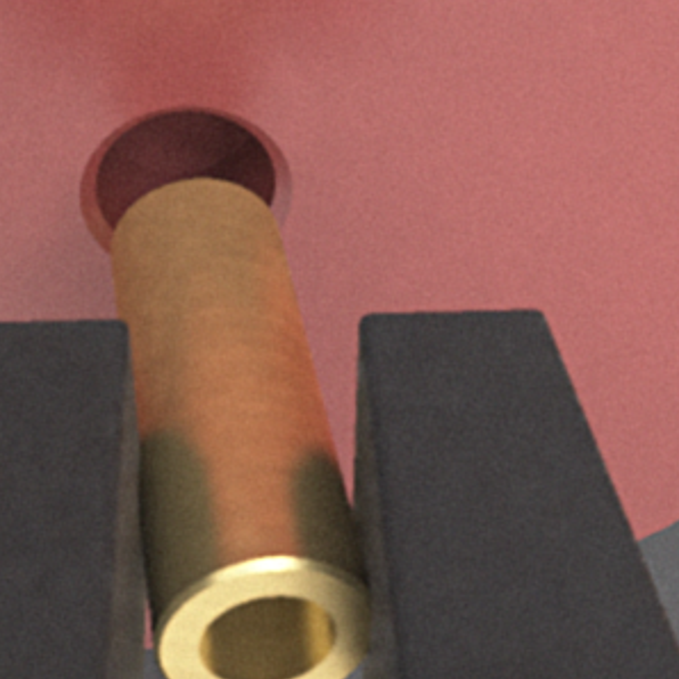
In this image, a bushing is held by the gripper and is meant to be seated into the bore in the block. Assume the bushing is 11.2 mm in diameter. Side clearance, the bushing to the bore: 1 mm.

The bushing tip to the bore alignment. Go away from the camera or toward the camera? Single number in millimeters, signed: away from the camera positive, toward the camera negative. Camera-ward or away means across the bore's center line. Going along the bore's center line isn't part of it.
2.9
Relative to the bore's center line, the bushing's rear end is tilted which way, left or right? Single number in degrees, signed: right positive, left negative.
3
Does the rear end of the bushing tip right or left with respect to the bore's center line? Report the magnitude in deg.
Right, 3°
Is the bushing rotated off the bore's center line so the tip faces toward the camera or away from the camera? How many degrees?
0°
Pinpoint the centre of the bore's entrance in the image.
[186, 196]
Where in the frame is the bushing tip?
[195, 249]
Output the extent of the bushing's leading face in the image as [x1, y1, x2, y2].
[110, 179, 280, 314]
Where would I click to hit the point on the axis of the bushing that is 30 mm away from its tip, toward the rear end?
[262, 615]
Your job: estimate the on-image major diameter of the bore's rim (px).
183 px
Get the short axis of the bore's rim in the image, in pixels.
147 px
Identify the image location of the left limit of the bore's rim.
[95, 203]
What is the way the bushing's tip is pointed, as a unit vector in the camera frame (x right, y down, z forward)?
[-0.13, -0.58, 0.81]
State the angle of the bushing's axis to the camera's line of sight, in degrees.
38°
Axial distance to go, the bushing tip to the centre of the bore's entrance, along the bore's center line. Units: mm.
9.9 mm
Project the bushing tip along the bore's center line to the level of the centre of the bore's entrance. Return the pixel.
[188, 162]
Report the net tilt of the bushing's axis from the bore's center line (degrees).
3°
